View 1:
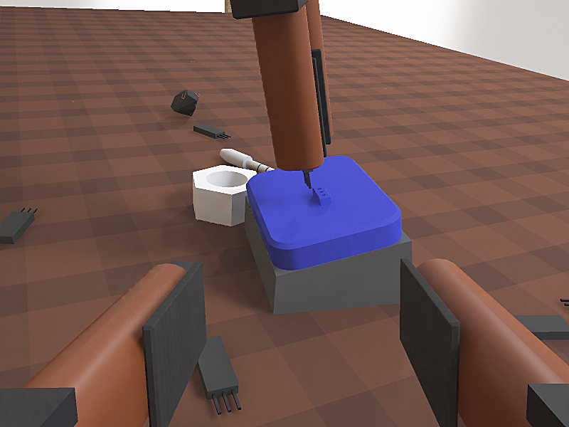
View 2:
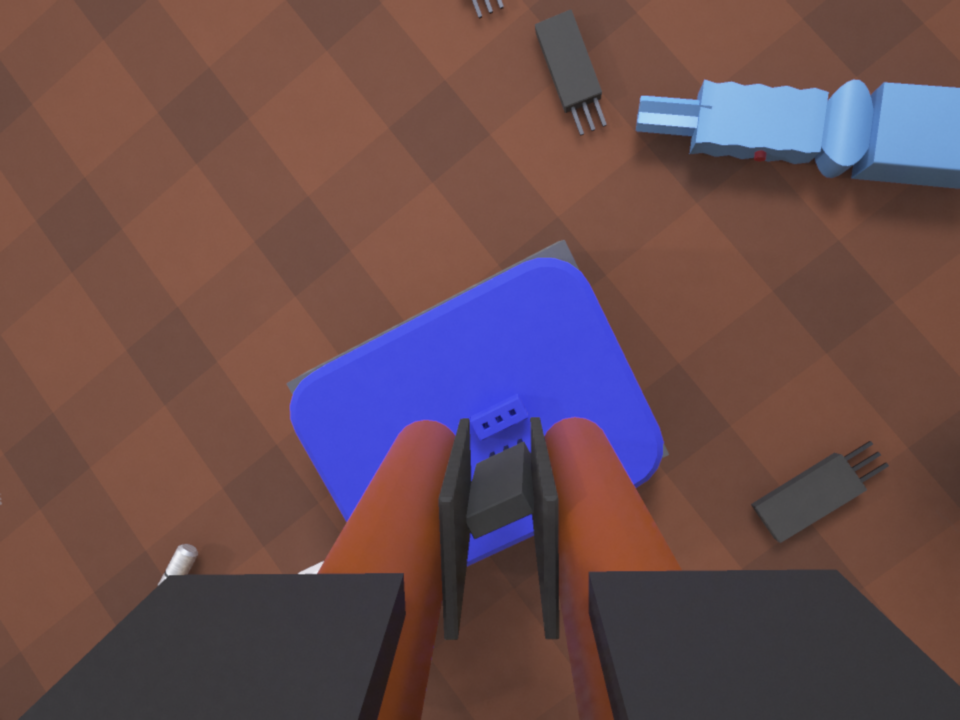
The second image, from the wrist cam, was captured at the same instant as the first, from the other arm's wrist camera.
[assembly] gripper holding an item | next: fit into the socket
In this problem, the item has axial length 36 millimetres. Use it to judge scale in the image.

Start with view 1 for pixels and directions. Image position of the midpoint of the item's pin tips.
(308, 185)
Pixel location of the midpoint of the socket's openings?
(321, 191)
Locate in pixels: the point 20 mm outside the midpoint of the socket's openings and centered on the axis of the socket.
(316, 152)
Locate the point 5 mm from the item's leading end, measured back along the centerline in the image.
(306, 175)
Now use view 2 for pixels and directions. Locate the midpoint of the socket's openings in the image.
(499, 419)
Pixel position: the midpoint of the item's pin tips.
(506, 447)
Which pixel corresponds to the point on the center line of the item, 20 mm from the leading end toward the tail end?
(502, 480)
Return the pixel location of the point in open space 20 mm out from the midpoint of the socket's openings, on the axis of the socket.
(498, 444)
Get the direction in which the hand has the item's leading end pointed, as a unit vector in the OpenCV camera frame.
[0.08, -0.19, 0.98]
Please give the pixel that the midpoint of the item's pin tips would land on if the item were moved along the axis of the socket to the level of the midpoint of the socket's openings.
(506, 442)
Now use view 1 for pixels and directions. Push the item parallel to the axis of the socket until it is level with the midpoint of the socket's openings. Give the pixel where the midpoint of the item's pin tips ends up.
(309, 193)
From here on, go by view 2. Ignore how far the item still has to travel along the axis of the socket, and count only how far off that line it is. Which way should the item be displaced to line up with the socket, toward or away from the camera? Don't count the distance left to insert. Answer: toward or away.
toward
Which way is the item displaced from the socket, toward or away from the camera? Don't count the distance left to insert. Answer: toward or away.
away
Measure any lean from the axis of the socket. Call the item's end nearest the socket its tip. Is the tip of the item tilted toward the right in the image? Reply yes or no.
yes
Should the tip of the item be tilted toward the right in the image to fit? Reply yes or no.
no
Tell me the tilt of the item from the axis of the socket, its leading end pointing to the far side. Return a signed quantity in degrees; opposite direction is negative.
-2
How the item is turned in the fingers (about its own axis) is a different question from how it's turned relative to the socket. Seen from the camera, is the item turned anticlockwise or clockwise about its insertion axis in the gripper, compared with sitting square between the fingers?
Anticlockwise
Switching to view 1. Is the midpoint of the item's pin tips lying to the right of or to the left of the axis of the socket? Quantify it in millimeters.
Left, 6 mm
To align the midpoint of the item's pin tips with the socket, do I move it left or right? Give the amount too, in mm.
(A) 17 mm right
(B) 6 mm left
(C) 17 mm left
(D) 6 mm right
D
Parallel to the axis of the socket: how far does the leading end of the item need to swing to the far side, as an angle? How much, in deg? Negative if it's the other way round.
+3
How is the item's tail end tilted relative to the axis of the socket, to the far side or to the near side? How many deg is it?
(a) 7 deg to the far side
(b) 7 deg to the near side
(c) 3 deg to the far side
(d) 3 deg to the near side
c
